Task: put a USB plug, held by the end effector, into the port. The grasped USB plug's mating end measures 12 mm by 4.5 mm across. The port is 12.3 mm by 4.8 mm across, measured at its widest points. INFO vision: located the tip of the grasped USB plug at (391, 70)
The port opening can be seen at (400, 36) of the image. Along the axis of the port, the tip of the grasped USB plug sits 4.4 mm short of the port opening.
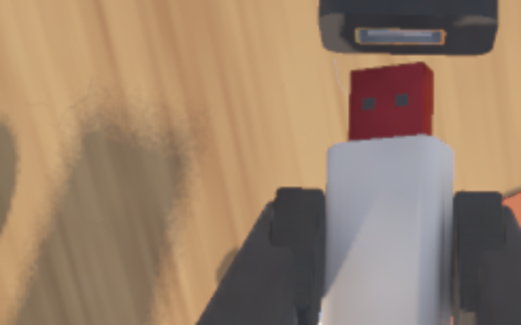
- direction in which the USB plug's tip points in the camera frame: [0.02, -0.99, 0.16]
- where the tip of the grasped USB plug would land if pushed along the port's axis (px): (392, 42)
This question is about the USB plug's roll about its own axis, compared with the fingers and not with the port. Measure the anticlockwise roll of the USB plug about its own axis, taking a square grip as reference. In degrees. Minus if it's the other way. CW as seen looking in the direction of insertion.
22
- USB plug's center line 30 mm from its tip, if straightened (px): (387, 267)
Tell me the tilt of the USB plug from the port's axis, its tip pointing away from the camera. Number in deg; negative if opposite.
0
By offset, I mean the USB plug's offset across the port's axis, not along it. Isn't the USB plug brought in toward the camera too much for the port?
No
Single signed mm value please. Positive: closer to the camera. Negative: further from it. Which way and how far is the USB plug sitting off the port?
-2.3
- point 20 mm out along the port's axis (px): (397, 167)
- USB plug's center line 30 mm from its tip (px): (387, 267)
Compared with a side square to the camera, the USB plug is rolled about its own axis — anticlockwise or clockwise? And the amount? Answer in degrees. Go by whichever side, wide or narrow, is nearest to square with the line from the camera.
anticlockwise, 22°
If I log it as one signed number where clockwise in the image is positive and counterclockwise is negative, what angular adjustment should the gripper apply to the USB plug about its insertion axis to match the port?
22°
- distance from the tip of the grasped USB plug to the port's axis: 2.6 mm
